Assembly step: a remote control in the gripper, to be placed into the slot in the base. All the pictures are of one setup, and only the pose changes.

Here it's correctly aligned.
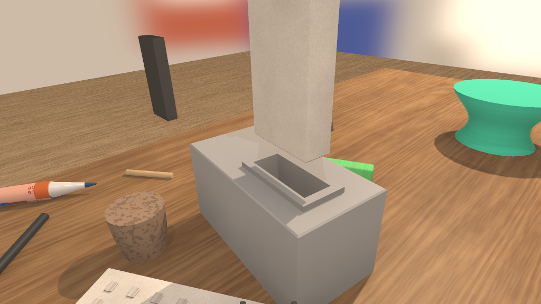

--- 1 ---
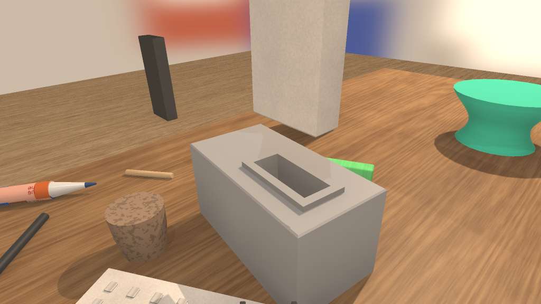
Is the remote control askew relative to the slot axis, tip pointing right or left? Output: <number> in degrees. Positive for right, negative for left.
-0.9
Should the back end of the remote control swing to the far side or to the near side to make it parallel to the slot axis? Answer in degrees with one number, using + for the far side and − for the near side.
+0.8
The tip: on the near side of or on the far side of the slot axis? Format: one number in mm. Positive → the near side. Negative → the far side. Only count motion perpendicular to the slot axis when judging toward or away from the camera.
+2
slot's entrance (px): (289, 173)

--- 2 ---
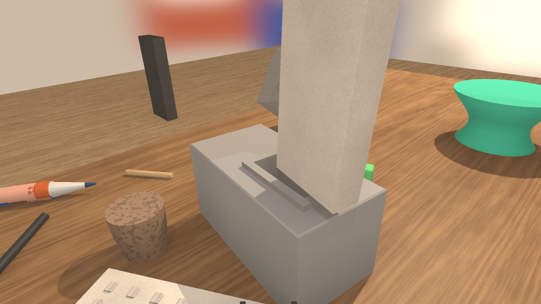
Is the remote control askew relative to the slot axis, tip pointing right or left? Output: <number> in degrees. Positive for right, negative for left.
-3.1
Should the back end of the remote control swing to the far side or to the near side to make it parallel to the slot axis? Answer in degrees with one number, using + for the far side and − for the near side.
+3.3
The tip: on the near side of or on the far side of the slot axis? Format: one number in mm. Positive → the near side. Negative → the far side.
+15
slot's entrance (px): (289, 173)

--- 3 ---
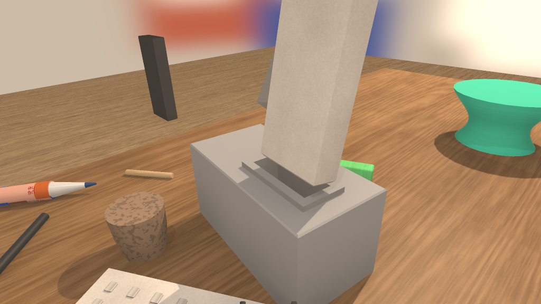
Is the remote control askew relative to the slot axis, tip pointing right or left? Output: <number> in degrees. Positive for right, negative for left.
-9.0
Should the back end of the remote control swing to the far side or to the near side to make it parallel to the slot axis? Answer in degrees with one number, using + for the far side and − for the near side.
-7.4
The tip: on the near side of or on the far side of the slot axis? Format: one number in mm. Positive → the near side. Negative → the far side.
+4
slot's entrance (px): (289, 173)

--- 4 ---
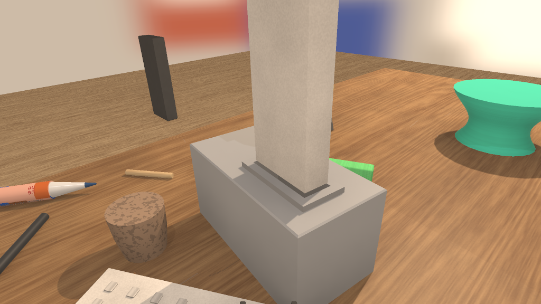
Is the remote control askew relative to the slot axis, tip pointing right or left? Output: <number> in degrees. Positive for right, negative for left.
+0.3
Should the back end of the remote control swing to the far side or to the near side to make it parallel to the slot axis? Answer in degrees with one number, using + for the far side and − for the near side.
+0.1
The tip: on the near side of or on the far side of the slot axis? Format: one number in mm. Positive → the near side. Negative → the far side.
0
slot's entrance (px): (289, 173)

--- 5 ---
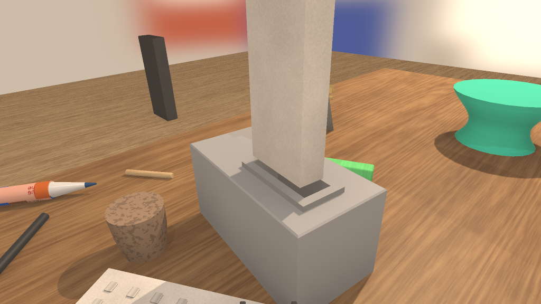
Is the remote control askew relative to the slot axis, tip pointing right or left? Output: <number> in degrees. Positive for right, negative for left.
-0.5
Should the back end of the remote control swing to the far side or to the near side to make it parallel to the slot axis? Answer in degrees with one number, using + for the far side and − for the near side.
-0.4
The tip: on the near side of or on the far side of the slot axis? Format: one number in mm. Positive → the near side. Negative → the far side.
-2
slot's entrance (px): (289, 173)

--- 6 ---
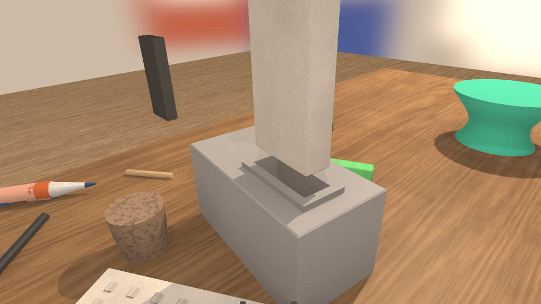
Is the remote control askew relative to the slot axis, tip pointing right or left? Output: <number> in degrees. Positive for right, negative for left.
+0.2
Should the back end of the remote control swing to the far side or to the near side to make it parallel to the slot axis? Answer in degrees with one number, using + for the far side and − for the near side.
+0.1
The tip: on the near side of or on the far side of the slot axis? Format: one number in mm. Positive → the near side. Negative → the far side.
0
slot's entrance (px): (289, 173)
